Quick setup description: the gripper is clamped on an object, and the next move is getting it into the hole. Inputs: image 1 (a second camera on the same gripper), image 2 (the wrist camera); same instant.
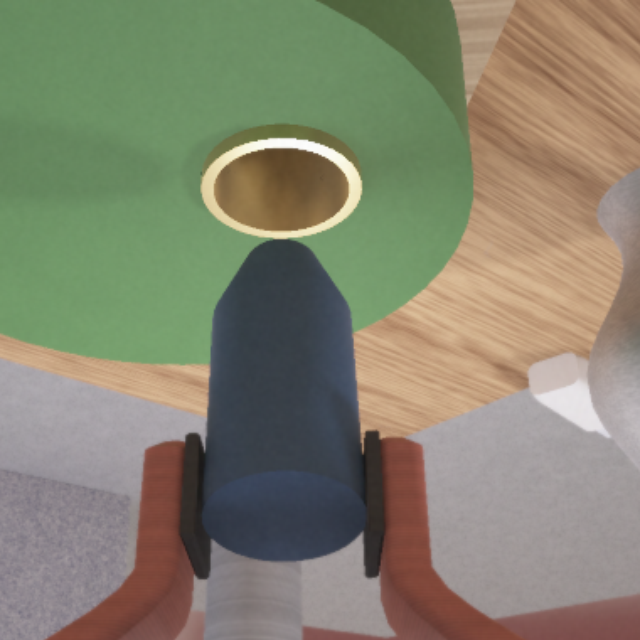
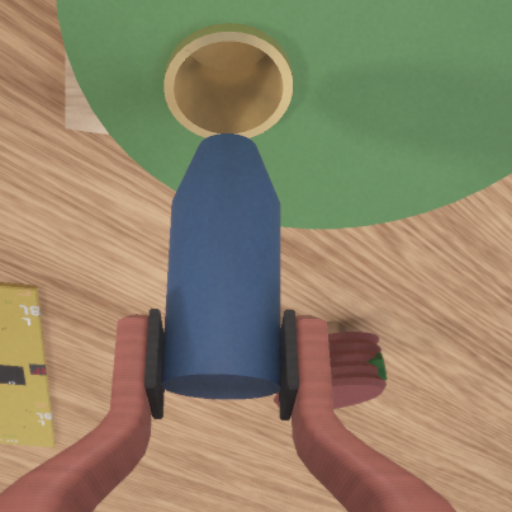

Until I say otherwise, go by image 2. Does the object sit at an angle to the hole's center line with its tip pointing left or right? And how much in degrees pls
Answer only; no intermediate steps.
1 degree right

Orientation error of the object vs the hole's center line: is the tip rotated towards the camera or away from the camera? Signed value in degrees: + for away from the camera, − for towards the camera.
-17

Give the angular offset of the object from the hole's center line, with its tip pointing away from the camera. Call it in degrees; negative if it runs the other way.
-17

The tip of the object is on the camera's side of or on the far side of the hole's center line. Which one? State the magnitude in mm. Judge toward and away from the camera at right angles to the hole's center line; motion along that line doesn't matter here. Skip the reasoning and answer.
2.0 mm to the far side

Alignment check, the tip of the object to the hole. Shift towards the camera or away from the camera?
Towards
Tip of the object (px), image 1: (281, 267)
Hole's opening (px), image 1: (281, 192)
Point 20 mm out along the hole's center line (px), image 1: (281, 296)
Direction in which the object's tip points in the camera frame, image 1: [0.00, -0.79, 0.62]
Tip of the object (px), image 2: (227, 150)
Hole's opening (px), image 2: (228, 90)
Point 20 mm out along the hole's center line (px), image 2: (228, 156)
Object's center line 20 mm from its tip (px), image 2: (225, 242)
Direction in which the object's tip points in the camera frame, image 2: [0.03, -0.95, 0.31]
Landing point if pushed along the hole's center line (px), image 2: (227, 98)
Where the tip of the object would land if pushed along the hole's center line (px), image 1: (281, 184)

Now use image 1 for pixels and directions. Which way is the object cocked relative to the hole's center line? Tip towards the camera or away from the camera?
Away

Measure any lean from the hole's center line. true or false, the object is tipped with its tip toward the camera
false
